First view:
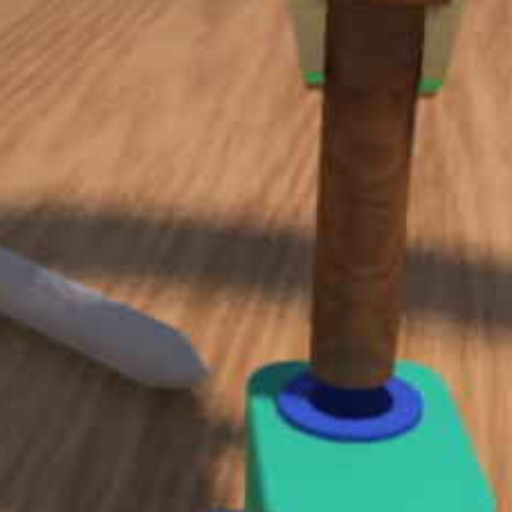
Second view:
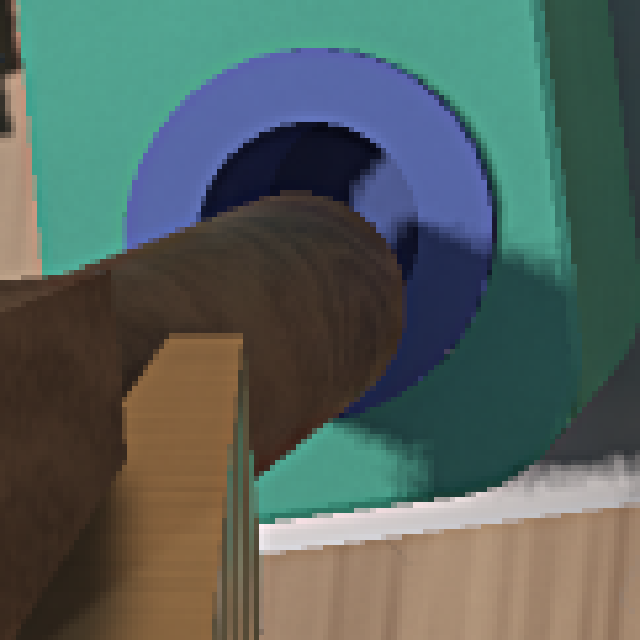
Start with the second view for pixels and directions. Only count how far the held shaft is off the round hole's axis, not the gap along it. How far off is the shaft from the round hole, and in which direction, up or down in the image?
6 mm down

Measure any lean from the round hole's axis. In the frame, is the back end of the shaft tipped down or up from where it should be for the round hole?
down
